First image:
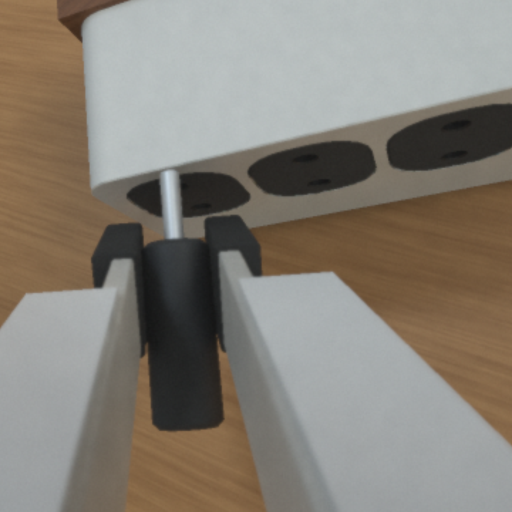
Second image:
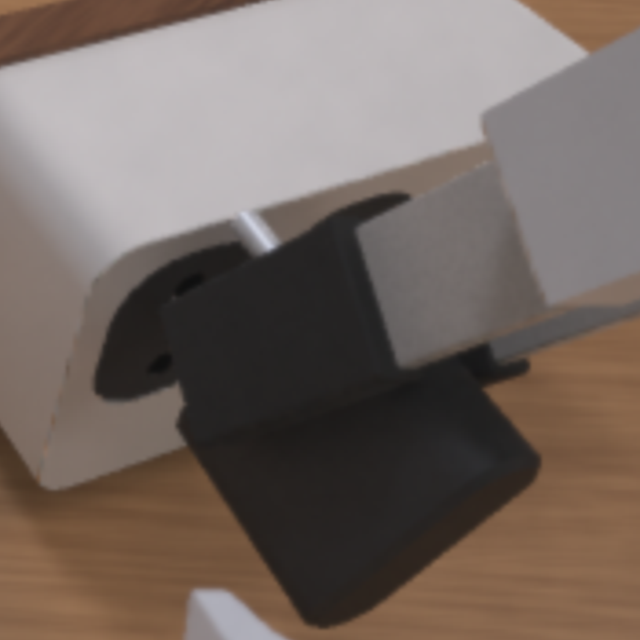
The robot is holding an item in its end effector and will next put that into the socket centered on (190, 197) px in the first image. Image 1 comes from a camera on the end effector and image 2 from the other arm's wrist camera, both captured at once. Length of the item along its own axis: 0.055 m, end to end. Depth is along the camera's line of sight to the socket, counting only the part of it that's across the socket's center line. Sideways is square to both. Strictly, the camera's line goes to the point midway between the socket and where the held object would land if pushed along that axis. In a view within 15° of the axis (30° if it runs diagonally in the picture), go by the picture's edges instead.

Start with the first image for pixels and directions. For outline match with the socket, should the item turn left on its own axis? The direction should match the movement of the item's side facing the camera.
yes

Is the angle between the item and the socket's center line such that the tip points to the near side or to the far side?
near side

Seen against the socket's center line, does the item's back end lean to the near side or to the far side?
far side

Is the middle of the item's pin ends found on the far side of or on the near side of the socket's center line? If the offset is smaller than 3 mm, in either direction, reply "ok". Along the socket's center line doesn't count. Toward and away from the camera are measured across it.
near side

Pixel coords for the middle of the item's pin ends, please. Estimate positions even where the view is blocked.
(170, 183)

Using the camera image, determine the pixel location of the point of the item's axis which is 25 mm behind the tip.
(177, 287)

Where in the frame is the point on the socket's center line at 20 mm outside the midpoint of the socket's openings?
(197, 272)

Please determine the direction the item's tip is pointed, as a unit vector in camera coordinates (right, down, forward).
[-0.06, -0.98, 0.21]

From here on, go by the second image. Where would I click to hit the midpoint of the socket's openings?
(175, 327)

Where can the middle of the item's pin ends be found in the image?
(205, 263)

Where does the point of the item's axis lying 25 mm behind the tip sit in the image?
(294, 383)

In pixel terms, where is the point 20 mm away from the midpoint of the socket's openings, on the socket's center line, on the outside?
(246, 413)

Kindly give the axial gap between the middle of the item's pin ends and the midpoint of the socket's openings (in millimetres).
0.9

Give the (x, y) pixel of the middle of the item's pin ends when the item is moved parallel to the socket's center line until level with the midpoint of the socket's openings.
(202, 259)

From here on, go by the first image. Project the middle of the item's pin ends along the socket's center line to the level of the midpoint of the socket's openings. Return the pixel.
(169, 180)

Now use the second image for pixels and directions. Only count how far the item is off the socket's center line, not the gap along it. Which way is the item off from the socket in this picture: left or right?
right

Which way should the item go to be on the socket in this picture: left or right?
left

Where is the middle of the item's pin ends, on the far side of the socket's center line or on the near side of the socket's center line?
near side

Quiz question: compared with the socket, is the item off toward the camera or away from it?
Toward it
